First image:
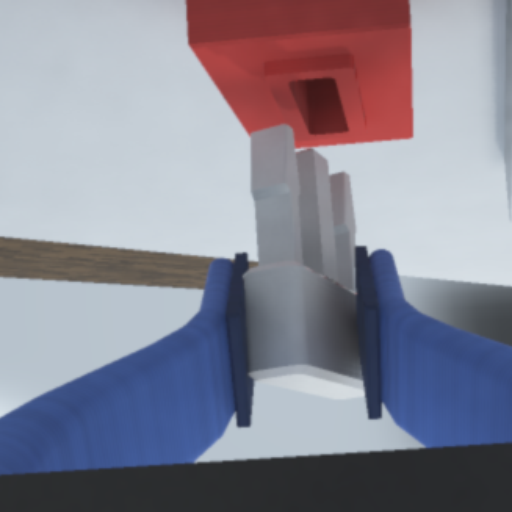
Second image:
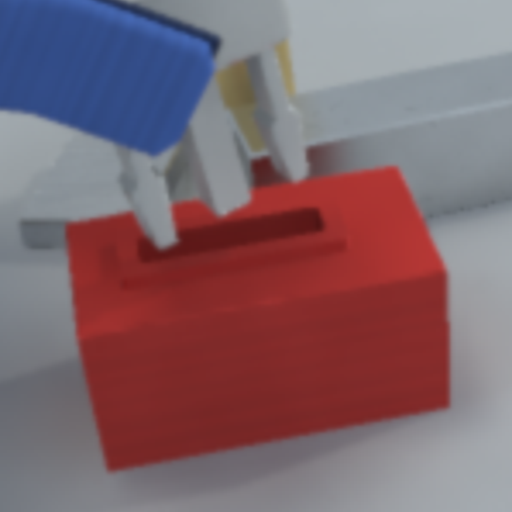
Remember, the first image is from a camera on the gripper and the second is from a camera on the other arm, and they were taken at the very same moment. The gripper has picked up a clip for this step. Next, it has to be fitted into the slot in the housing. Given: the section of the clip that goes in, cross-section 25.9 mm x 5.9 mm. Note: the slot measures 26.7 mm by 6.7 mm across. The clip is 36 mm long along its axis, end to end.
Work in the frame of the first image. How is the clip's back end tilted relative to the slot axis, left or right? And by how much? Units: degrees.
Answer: Right, 1°
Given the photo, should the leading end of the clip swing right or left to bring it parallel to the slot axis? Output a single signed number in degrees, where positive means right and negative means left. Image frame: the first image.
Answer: 1
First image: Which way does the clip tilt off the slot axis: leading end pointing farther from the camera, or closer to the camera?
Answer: Farther
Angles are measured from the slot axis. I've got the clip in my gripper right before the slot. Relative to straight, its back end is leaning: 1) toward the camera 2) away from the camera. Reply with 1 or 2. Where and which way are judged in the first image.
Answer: 1
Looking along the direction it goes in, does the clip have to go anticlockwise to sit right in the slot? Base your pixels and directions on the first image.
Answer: No
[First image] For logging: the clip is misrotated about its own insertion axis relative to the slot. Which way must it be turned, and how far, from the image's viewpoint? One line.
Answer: clockwise 18 degrees
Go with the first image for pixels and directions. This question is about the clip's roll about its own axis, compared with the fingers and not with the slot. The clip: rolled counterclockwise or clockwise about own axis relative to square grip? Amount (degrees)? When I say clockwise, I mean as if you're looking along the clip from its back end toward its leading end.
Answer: Counterclockwise, 24°
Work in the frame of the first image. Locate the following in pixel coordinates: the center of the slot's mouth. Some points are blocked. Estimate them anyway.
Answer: x=321, y=109
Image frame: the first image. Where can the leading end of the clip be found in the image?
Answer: x=303, y=156
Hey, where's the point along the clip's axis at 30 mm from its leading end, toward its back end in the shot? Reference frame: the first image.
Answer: x=318, y=347
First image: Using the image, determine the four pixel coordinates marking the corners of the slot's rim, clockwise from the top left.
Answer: x=286, y=81, x=334, y=76, x=349, y=132, x=309, y=135
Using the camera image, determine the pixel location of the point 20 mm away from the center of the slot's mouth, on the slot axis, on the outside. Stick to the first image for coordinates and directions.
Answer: x=329, y=236
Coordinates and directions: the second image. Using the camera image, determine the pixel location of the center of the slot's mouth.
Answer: x=230, y=234
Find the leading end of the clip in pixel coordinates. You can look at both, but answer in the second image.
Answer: x=226, y=203
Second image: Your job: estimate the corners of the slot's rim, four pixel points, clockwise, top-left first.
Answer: x=135, y=238, x=317, y=205, x=327, y=230, x=139, y=264
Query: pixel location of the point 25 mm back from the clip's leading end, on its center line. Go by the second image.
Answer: x=178, y=43
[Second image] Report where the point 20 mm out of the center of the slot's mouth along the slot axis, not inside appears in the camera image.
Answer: x=213, y=110
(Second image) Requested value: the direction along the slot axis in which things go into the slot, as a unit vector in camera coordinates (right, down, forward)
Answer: [0.09, 0.74, 0.67]
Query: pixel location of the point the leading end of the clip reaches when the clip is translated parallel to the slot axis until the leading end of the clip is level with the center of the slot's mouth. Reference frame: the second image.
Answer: x=232, y=246
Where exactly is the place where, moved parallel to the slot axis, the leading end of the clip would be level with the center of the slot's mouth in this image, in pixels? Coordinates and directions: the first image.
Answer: x=300, y=110
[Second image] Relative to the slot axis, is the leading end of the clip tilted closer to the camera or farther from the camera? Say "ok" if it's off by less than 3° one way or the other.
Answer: ok
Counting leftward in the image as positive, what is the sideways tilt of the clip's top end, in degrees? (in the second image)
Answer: 8°
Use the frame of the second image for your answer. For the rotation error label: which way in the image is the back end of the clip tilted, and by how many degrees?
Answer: Left, 8°
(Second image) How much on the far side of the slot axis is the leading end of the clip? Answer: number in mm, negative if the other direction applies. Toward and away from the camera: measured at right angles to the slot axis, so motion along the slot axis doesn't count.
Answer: -3.2
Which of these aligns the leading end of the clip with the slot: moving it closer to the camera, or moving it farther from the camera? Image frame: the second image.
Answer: Farther
